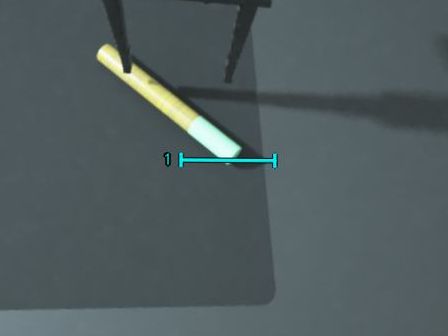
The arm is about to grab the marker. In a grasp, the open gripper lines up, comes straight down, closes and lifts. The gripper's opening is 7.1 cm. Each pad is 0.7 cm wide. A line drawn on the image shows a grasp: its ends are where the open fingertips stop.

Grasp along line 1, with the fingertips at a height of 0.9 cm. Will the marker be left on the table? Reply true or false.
true
